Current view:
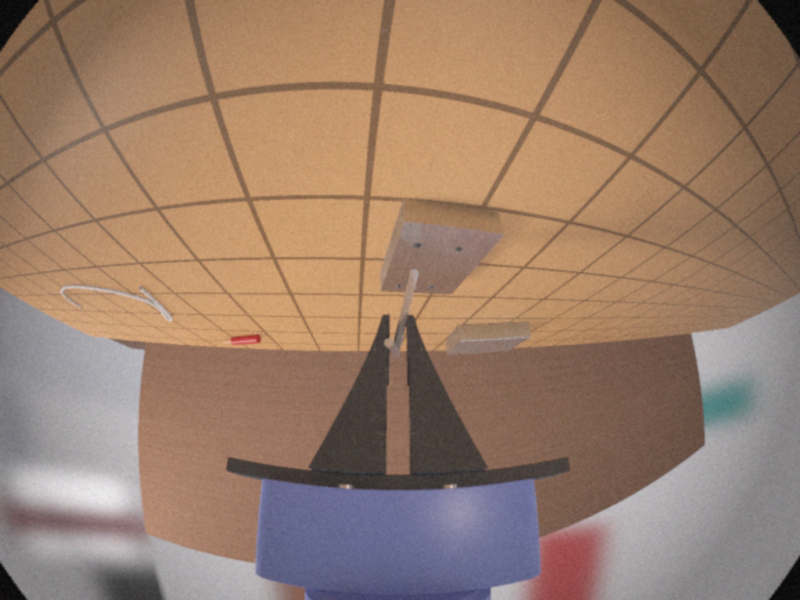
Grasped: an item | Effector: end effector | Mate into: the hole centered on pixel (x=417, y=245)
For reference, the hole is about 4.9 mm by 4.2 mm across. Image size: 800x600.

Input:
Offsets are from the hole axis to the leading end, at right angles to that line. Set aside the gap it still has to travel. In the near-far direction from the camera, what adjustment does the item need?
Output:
Move it nearer the camera.
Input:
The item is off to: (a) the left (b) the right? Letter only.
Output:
a
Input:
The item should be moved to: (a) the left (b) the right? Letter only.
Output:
b
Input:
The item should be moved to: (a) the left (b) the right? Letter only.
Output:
b
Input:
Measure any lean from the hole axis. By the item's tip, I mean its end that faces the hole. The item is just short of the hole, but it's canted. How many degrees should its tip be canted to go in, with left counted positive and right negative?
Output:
+15°
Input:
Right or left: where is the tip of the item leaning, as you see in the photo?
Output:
right
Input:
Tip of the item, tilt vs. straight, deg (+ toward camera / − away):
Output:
-3°
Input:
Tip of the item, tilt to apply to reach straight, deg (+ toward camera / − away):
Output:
3°
